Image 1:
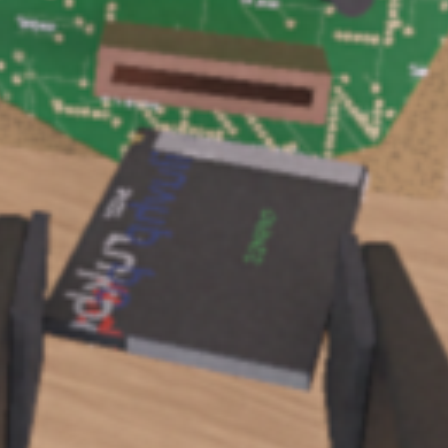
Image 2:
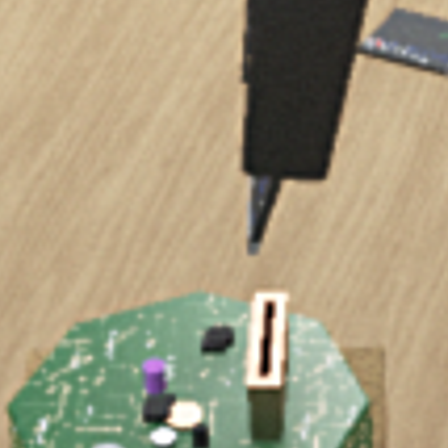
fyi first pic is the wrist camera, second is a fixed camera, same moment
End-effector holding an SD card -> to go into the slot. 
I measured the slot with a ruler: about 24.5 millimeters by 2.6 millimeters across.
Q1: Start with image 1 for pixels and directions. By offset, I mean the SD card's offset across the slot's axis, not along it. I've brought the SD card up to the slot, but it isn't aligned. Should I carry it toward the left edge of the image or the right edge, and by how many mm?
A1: The left edge, 3.8 mm
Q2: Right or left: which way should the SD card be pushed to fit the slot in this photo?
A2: It should be pushed to the left.
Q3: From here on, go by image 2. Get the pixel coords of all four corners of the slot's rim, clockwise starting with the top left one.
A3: (263, 299), (276, 299), (270, 379), (257, 379)
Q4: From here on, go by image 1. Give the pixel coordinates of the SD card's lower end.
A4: (251, 153)
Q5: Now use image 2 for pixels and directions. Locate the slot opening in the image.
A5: (267, 338)
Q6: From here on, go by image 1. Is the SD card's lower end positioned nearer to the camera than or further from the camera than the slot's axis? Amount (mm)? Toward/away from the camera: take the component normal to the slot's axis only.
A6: 0.7 mm nearer
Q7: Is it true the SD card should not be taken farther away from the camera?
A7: No
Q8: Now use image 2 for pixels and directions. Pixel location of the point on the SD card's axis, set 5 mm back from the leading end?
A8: (258, 189)
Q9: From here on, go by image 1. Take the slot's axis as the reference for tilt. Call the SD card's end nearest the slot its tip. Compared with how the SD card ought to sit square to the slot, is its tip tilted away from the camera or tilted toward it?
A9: Toward it
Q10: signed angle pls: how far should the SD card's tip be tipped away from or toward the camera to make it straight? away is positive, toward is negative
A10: +14°
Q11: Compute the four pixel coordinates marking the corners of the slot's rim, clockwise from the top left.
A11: (112, 63), (314, 88), (312, 108), (110, 83)
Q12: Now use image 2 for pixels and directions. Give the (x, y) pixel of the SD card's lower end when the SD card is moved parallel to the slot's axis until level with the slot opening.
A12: (260, 326)
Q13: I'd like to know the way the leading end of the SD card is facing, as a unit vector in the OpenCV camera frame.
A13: [-0.24, 0.72, 0.65]
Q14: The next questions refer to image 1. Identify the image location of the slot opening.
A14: (212, 85)
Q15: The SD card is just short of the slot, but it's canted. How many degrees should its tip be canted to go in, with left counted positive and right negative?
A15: +15°
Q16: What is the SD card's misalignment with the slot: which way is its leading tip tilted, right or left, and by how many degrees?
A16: Right, 15 degrees
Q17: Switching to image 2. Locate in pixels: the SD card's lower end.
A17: (253, 206)
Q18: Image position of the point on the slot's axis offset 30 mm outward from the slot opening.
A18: (259, 212)
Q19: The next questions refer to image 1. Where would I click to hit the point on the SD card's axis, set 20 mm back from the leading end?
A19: (204, 269)
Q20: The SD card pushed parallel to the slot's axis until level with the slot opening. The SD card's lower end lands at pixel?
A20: (243, 78)
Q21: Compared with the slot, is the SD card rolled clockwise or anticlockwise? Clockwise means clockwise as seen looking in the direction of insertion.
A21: Anticlockwise
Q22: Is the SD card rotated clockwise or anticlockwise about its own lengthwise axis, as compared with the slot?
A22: Anticlockwise
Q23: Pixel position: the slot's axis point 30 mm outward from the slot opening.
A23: (215, 166)
